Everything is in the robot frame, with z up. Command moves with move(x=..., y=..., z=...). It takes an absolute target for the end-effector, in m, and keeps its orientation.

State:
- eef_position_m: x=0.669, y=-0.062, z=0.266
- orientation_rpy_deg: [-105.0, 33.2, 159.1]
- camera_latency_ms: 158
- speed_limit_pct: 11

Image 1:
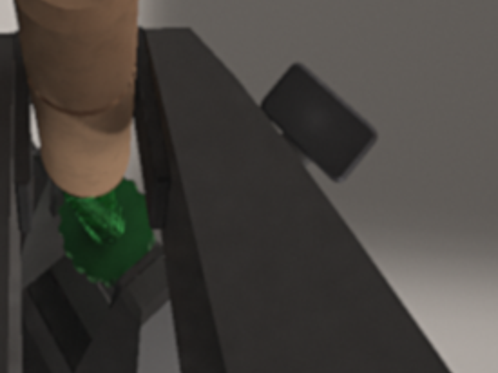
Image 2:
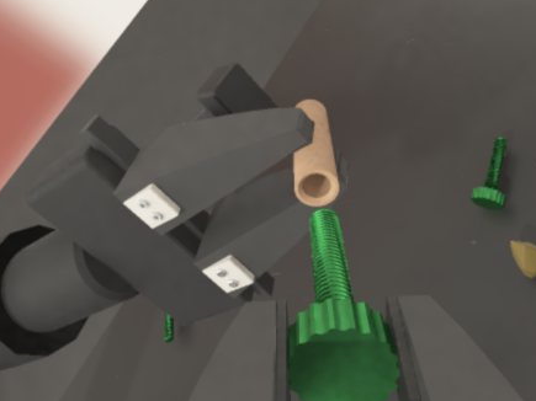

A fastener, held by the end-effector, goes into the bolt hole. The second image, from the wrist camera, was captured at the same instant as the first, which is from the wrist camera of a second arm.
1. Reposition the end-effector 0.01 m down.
move(x=0.669, y=-0.062, z=0.256)
